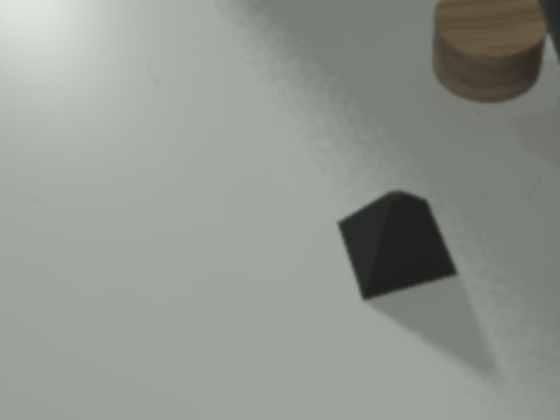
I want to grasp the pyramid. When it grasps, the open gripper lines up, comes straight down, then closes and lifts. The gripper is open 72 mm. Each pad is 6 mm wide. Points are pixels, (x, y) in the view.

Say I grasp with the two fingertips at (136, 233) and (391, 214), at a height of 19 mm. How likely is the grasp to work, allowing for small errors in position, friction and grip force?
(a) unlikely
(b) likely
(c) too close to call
a
